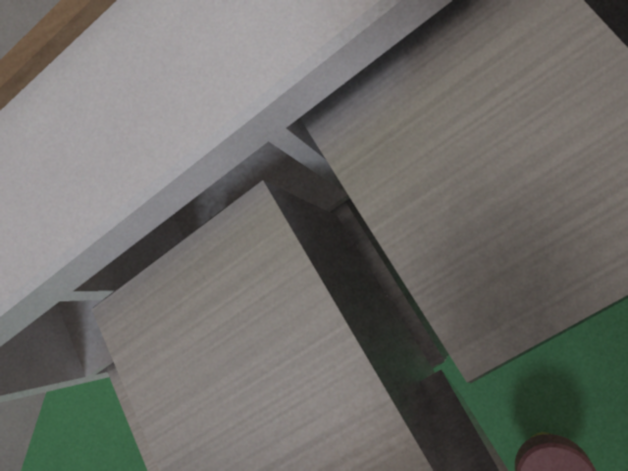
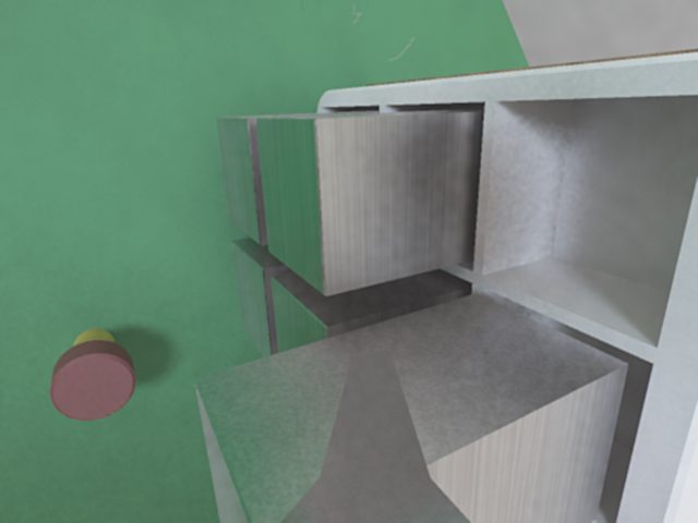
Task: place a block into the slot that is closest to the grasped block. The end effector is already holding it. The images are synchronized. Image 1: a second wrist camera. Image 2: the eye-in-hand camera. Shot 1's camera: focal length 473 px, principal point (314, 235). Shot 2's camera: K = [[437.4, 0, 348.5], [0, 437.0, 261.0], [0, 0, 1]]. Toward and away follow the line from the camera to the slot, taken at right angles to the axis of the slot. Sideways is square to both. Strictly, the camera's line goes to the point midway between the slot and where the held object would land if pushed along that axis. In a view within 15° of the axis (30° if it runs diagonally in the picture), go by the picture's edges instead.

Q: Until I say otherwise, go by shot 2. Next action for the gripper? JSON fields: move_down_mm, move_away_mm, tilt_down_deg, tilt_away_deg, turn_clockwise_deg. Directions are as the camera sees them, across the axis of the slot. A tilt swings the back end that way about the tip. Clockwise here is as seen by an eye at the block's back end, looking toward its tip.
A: {"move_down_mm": 1.4, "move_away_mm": 1.5, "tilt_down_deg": 0, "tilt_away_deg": 0, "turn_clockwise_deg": 0}
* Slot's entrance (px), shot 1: (231, 235)
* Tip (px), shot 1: (230, 254)
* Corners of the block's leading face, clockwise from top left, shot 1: (90, 307), (261, 178), (336, 214), (211, 301)
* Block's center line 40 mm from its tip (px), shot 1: (337, 453)
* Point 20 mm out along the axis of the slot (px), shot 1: (280, 327)
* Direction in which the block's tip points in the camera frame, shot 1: [-0.49, -0.82, 0.28]
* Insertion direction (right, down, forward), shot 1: [-0.49, -0.83, 0.27]
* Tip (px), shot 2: (532, 395)
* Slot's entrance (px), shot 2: (540, 398)
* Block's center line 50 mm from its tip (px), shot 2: (332, 490)
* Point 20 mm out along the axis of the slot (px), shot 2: (475, 430)
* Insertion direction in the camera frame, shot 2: [0.88, -0.19, 0.45]
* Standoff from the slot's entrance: 3.1 mm
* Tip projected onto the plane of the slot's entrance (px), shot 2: (541, 390)
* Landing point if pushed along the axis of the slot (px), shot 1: (223, 241)

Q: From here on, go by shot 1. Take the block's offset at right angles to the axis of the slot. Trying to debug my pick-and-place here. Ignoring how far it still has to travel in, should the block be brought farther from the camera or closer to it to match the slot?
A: Closer

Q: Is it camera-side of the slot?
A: No.
